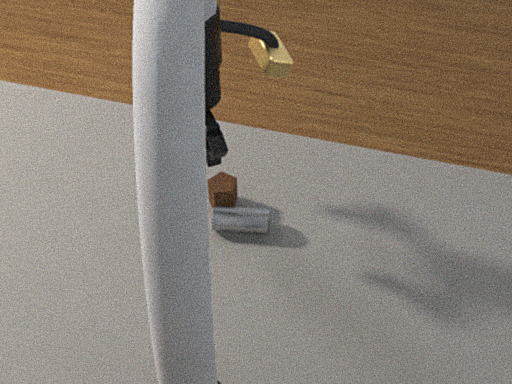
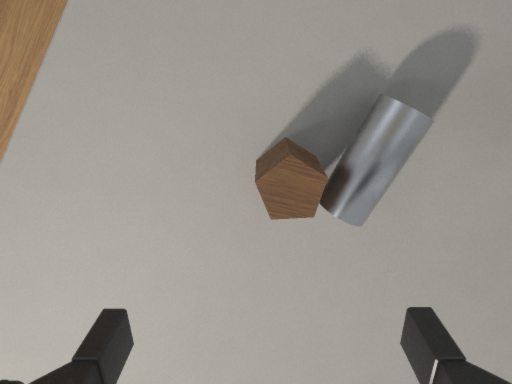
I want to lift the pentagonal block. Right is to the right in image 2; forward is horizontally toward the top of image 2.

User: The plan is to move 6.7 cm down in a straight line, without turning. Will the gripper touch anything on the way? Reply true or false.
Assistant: false
